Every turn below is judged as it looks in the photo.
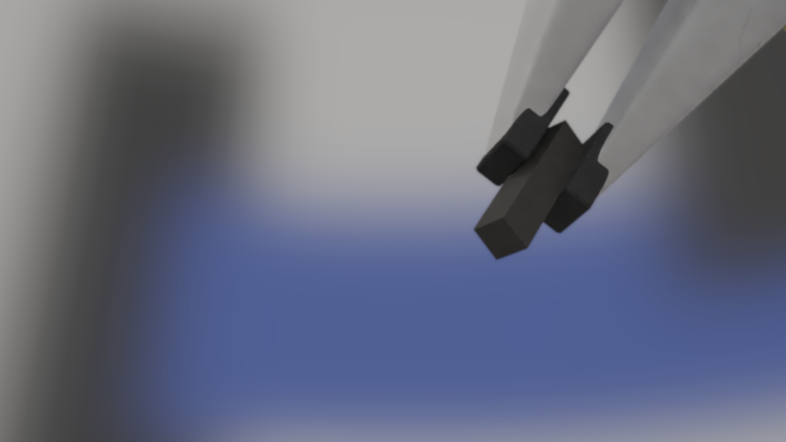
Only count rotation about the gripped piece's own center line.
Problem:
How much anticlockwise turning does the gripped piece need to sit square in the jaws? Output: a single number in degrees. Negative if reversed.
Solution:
+19
